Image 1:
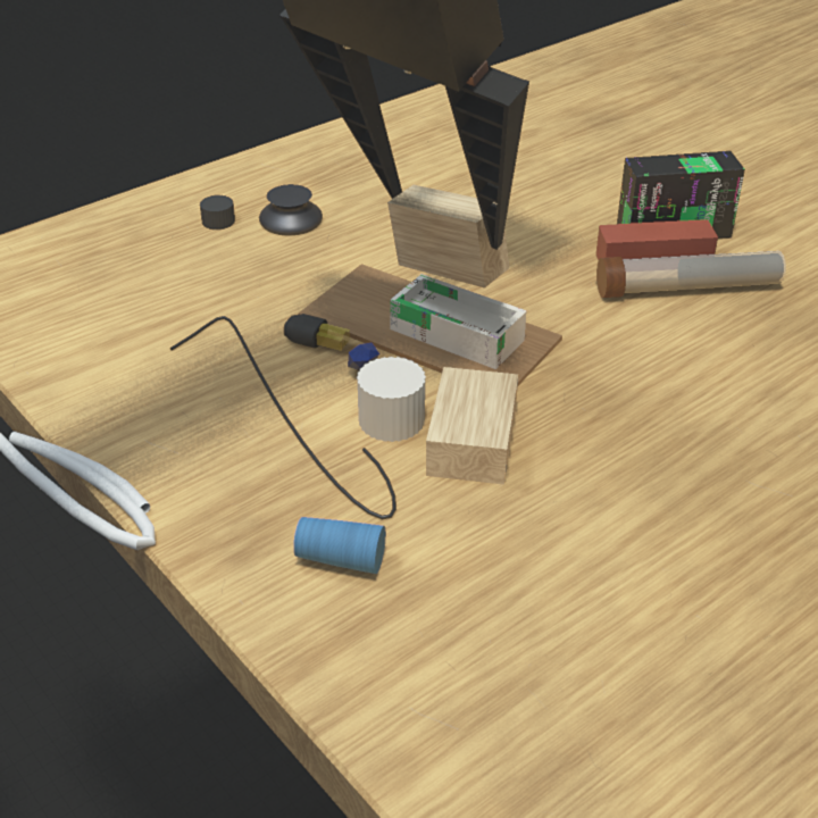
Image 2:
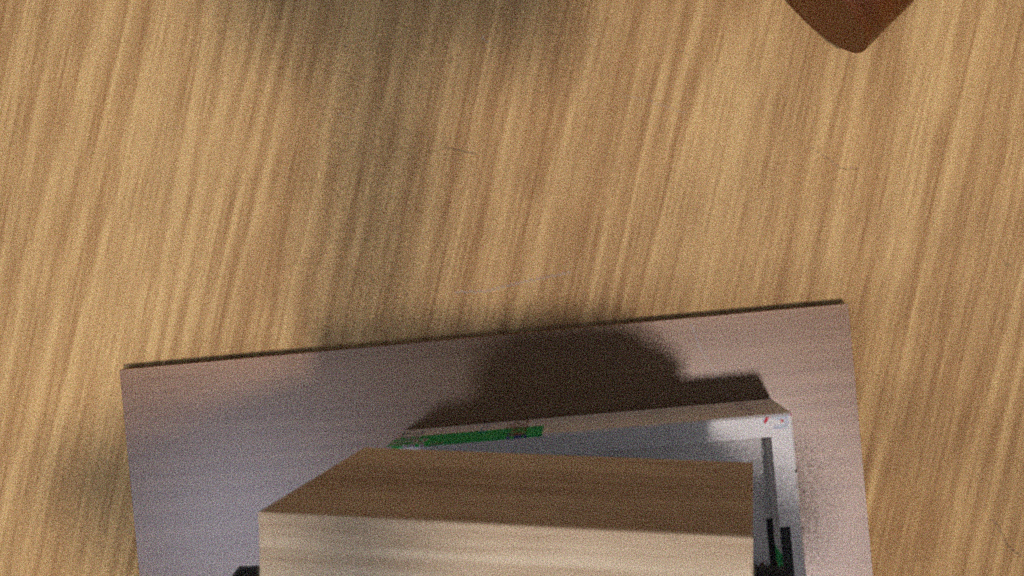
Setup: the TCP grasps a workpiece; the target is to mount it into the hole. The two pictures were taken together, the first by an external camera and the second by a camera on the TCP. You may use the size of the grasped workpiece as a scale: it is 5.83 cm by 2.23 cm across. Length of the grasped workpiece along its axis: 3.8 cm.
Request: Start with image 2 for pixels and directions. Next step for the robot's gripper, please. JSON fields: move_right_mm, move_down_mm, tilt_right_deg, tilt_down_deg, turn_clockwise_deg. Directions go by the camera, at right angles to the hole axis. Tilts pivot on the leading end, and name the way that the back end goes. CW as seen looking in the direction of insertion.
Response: {"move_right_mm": 6.7, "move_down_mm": 3.7, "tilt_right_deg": 9, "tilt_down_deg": -3, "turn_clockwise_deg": -5}
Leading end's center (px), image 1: [453, 266]
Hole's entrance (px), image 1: [457, 304]
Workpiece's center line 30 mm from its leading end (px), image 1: [445, 216]
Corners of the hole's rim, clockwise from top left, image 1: [399, 298], [423, 278], [517, 311], [494, 333]
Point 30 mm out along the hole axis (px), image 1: [459, 257]
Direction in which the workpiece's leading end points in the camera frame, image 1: [0.15, 0.80, 0.58]
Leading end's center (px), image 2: [552, 528]
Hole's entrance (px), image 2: [595, 524]
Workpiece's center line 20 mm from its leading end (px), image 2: [525, 570]
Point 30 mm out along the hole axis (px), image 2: [598, 573]
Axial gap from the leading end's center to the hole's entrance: 19.7 mm
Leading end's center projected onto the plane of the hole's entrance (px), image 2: [555, 501]
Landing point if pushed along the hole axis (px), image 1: [452, 297]
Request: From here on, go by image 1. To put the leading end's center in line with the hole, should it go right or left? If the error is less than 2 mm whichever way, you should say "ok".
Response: Right
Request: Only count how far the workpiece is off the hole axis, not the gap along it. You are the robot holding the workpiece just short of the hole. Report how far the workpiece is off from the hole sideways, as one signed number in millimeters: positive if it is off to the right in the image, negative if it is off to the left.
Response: -3.2 mm
